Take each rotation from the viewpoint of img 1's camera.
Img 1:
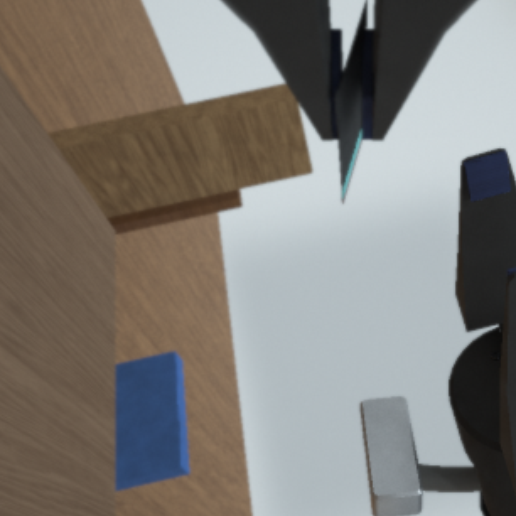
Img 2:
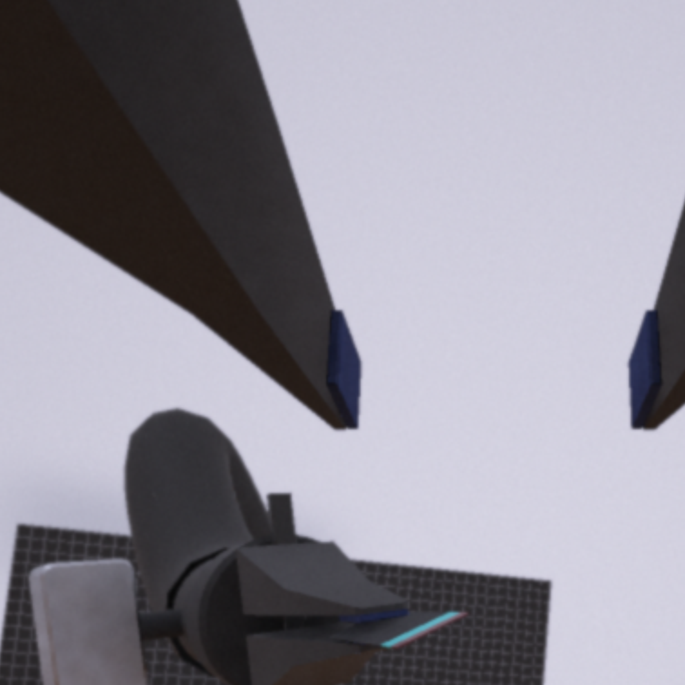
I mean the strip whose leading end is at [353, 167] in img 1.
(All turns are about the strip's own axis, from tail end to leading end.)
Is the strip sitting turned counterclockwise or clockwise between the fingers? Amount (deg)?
clockwise, 16°
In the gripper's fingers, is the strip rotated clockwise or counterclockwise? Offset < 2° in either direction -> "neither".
clockwise
